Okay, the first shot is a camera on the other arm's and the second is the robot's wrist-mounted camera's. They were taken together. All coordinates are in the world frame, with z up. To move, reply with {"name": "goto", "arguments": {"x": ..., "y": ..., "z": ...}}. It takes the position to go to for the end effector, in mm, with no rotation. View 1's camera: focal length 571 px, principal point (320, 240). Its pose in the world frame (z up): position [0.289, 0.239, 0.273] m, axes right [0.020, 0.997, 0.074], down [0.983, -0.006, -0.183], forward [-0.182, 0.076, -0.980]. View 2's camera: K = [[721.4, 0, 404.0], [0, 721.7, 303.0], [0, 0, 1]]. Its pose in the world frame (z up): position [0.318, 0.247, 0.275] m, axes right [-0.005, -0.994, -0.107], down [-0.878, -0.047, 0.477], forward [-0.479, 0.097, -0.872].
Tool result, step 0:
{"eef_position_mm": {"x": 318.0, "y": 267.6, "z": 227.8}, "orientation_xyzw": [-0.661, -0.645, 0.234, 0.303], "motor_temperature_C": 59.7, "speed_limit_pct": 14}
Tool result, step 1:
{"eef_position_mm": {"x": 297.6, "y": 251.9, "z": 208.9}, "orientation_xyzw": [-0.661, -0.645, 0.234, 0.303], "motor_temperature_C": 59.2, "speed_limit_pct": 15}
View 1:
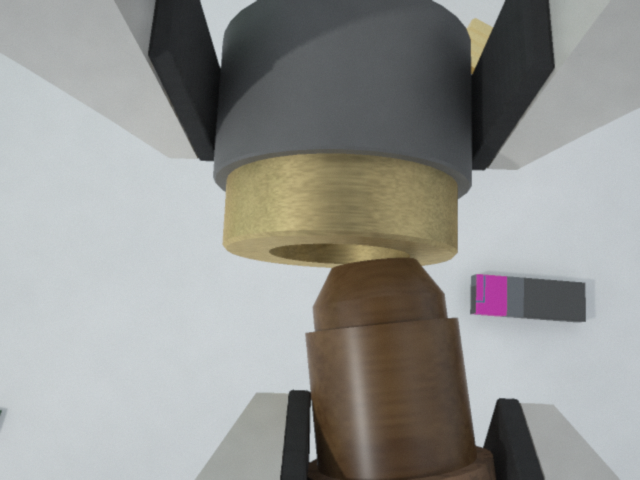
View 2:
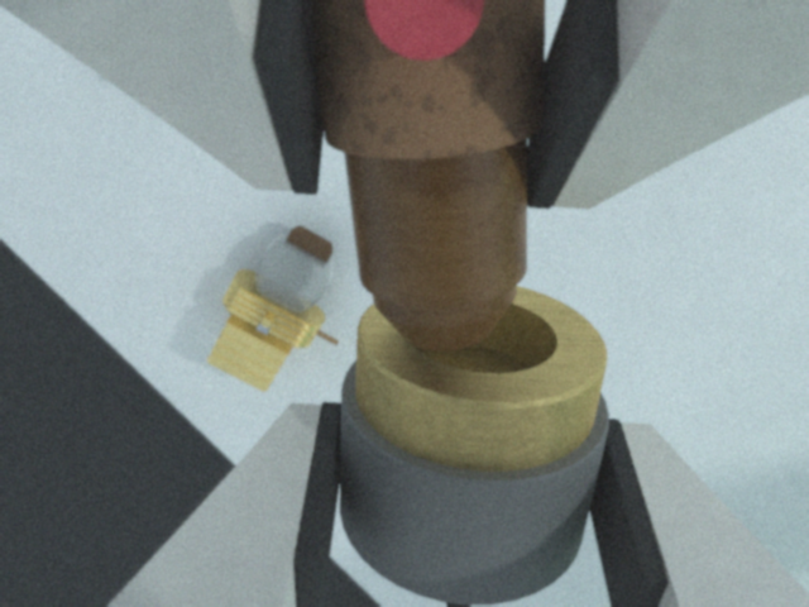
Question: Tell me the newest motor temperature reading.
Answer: 59.2 C

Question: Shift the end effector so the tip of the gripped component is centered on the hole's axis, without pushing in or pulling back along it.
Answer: {"name": "goto", "arguments": {"x": 297.4, "y": 248.3, "z": 207.3}}
